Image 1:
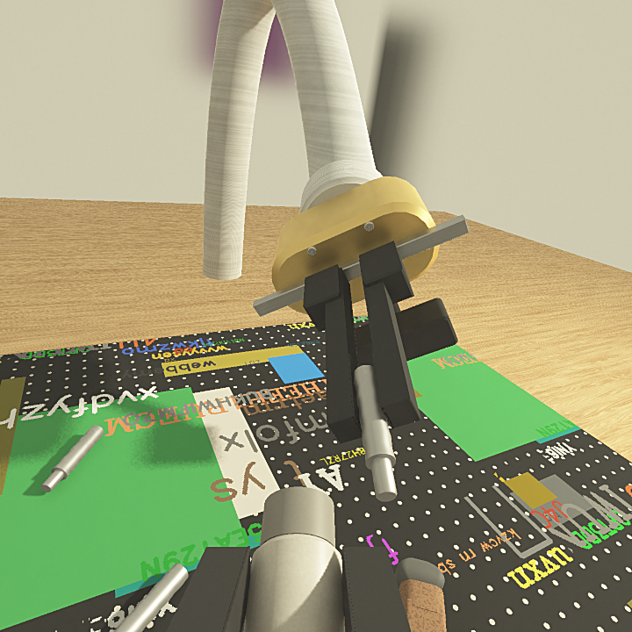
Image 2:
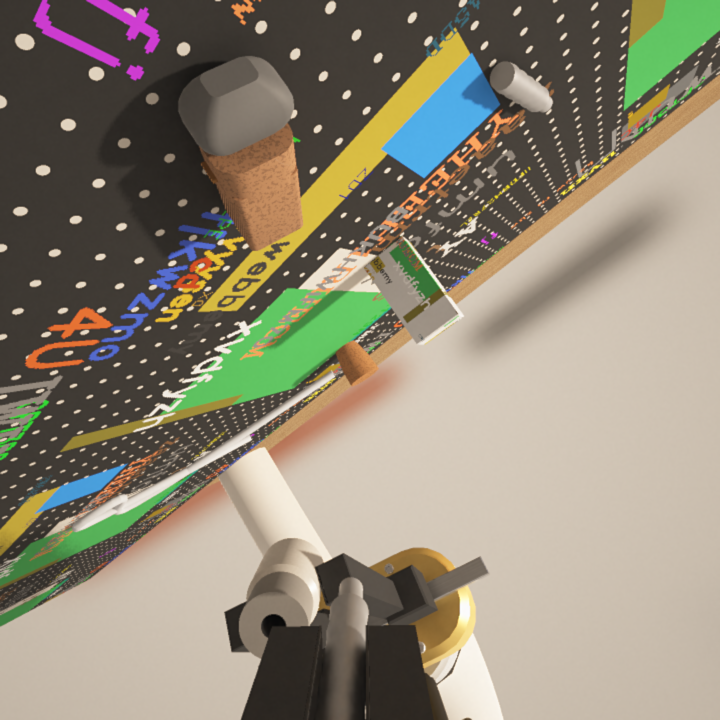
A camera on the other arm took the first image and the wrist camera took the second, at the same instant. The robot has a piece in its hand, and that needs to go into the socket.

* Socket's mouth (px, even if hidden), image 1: (299, 506)
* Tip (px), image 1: (386, 496)
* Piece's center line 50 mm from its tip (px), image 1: (365, 373)
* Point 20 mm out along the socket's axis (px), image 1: (301, 446)
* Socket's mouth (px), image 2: (273, 626)
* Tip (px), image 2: (351, 587)
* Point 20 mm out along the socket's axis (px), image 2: (257, 675)
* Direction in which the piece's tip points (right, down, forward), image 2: [0.02, -0.06, 1.00]
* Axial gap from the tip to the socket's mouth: 0.41 cm
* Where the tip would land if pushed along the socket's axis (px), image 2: (351, 580)
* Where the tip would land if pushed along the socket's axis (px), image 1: (388, 510)

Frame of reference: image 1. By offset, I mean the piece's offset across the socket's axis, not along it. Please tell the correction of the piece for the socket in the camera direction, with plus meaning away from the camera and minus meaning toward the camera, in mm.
-3.8 mm

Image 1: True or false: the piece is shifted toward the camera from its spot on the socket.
False

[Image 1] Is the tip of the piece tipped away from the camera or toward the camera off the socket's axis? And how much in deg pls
Away, 2°

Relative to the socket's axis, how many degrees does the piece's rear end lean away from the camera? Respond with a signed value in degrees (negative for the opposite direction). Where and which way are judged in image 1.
-2

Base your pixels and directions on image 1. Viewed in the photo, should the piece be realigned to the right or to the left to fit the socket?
Left

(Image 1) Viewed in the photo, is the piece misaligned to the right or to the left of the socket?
Right

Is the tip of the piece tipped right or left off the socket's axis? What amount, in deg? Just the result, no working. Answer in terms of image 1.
Right, 2°

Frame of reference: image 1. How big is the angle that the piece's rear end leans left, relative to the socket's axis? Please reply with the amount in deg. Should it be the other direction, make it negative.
2

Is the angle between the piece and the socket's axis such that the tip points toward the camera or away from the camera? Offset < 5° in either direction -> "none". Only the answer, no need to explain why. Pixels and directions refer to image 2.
none

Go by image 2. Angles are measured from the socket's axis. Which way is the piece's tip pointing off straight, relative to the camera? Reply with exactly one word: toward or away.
toward
